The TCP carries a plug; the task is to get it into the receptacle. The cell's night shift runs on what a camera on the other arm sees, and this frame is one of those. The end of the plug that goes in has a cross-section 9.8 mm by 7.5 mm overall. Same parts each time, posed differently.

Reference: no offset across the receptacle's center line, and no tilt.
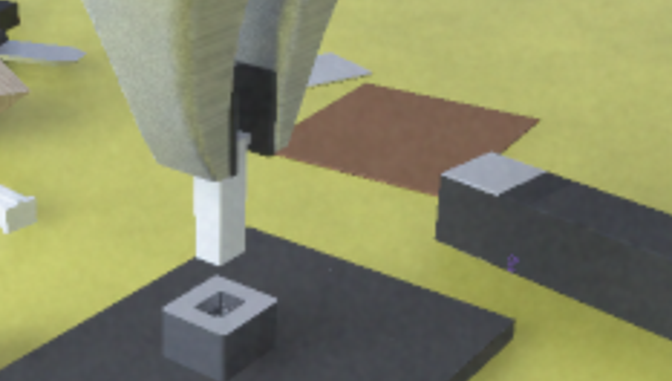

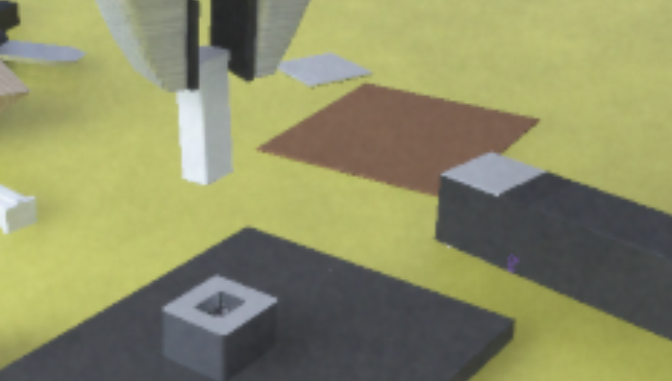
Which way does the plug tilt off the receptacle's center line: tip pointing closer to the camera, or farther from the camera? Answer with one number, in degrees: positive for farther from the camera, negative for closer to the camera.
-0.5

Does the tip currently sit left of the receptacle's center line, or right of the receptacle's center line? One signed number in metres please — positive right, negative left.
-0.0028

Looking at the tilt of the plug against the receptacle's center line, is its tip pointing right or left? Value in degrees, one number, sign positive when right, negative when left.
3.1
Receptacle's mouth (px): (220, 304)

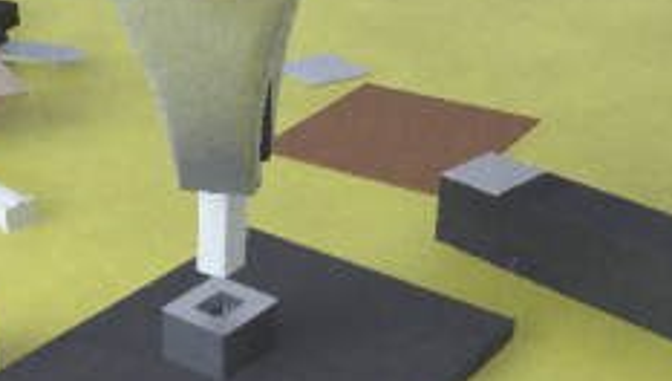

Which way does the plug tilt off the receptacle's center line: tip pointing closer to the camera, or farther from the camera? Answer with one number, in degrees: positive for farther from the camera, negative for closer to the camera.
-1.8

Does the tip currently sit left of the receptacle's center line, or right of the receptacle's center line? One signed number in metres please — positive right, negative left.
0.0002

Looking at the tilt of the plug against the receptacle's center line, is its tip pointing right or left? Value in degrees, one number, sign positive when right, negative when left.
-1.4
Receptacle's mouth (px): (220, 304)

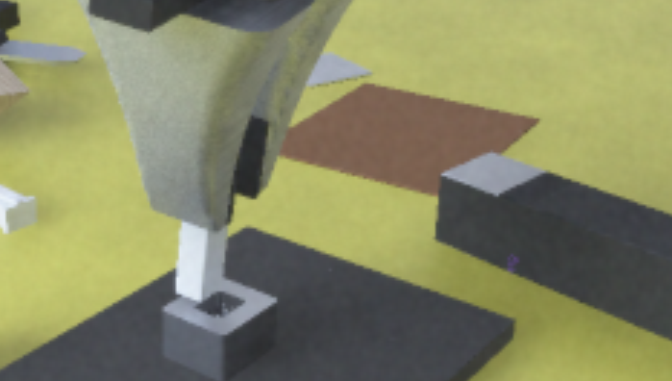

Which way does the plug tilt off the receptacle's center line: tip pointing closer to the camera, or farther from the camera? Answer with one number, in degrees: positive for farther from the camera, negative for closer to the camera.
2.6

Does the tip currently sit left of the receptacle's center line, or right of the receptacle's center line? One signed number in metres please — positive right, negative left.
-0.0051

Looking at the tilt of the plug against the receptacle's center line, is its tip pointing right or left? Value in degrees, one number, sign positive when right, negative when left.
-5.0
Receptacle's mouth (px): (220, 304)

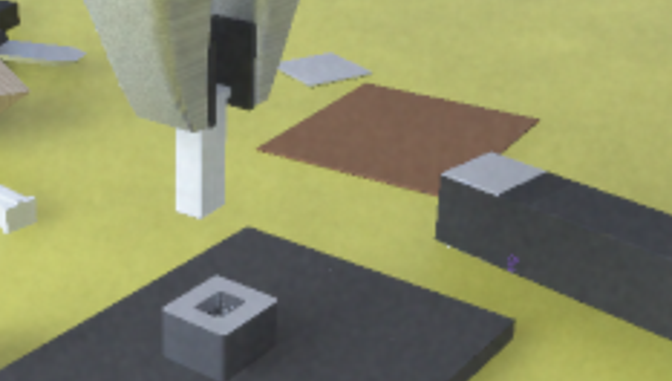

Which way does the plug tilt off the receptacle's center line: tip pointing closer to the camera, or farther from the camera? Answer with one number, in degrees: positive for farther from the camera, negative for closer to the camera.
1.2

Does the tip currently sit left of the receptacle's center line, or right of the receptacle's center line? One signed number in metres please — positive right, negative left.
-0.0046

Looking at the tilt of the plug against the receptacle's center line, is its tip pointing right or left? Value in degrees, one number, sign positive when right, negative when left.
-0.4
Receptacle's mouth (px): (220, 304)

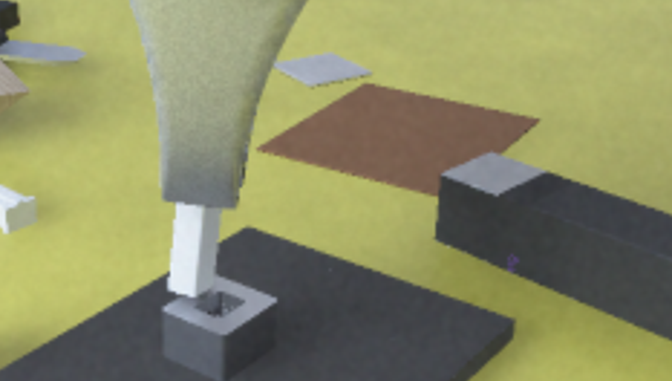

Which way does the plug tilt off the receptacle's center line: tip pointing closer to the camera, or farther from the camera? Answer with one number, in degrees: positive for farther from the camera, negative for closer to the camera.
-7.8

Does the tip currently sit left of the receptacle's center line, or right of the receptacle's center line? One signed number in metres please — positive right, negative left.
-0.0069

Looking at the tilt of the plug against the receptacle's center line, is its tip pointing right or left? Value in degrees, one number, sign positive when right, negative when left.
-5.8
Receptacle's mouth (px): (220, 304)

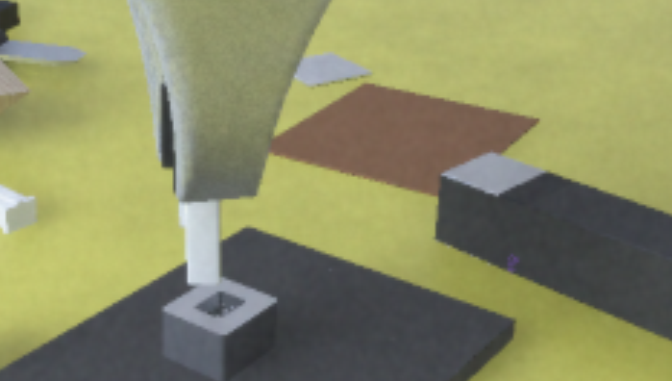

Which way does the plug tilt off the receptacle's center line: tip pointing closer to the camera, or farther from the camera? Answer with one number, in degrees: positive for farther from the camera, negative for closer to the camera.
0.7

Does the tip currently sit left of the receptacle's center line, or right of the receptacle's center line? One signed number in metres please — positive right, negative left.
-0.0036

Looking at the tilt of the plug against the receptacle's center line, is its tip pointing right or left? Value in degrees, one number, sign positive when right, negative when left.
1.2
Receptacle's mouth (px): (220, 304)

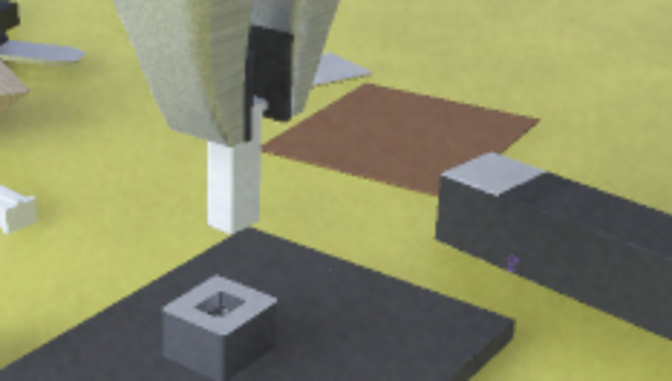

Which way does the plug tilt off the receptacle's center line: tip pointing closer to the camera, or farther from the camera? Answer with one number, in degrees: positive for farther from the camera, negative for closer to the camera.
0.0

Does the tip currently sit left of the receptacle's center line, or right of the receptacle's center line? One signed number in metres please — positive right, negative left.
0.0030

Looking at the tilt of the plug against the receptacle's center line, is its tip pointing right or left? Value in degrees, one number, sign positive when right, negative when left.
0.0
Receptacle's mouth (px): (220, 304)
